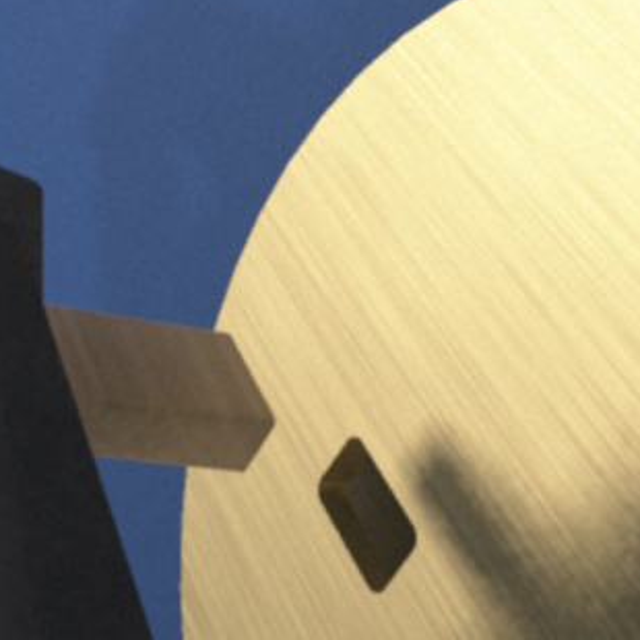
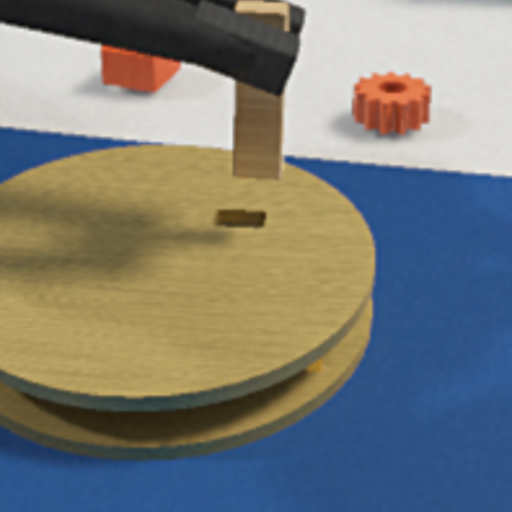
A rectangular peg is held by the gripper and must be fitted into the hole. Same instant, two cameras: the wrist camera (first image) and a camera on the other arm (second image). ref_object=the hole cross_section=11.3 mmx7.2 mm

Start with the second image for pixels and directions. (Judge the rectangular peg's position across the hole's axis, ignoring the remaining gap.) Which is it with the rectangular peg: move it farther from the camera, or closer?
Move it farther from the camera, 6.4 mm.
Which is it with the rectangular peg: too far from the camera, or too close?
Too close to the camera, 6.4 mm.
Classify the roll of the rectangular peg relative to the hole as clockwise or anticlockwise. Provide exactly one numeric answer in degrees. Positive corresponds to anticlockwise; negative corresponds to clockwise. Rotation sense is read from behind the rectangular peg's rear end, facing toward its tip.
0
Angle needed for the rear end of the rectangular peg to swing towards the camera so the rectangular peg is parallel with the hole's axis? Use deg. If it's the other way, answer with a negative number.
1
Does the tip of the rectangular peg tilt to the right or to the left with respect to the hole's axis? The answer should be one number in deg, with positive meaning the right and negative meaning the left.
-2
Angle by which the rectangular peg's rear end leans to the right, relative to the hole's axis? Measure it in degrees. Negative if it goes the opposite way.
2
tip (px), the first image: (237, 401)
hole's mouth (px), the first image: (365, 513)
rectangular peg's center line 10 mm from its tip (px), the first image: (133, 387)
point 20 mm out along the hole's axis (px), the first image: (174, 495)
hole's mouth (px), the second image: (239, 218)
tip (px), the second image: (257, 172)
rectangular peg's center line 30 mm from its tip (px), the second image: (261, 35)
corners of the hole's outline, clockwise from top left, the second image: (216, 208), (267, 211), (264, 228), (211, 226)
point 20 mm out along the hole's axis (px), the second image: (238, 136)
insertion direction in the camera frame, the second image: [0.03, 0.91, 0.41]
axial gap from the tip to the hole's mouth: 14.9 mm
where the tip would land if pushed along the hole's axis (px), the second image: (258, 234)
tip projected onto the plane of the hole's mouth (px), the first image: (373, 419)
